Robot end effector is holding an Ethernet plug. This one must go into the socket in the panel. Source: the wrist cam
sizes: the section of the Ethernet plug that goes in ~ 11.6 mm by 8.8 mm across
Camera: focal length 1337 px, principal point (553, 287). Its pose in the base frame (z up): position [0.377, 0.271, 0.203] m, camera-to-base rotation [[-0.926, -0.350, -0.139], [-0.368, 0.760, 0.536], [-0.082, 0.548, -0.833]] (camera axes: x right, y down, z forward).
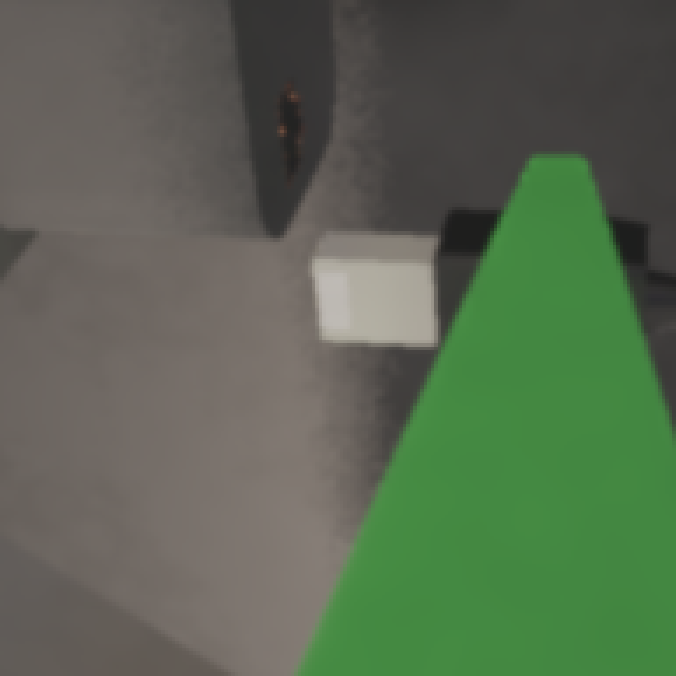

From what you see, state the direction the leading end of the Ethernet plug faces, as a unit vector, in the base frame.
[0.93, 0.37, 0.00]

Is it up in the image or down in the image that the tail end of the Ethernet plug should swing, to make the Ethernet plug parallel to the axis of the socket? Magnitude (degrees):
0 degrees

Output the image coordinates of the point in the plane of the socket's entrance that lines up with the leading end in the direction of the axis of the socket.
(248, 282)

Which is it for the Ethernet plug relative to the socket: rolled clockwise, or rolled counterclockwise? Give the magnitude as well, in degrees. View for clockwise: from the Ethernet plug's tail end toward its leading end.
Clockwise, 2 degrees

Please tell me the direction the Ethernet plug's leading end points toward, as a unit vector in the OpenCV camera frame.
[-1.00, -0.05, 0.07]

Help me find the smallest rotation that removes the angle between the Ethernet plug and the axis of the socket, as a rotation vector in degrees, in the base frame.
[0, 0, 0]

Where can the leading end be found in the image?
(322, 285)

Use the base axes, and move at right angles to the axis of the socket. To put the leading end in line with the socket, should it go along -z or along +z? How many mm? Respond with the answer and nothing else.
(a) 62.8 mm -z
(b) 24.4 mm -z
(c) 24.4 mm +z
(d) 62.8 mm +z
b

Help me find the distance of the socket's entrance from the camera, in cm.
18.6 cm

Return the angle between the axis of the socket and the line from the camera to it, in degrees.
75 degrees

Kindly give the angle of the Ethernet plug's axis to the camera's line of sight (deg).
76 degrees

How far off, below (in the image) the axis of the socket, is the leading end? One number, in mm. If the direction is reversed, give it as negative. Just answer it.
19.6

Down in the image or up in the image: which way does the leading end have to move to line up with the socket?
Up

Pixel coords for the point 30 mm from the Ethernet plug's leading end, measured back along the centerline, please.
(565, 297)

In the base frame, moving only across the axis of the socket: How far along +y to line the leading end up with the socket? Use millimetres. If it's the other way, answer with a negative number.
-7.8

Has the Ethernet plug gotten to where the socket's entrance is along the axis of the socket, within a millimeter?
No

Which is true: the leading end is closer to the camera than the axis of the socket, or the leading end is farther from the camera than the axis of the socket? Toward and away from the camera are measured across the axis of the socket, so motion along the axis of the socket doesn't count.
Closer

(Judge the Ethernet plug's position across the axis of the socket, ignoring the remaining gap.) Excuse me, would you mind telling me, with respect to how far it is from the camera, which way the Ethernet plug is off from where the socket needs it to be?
Too near the camera

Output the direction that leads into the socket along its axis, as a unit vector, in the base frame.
[0.93, 0.37, 0.00]
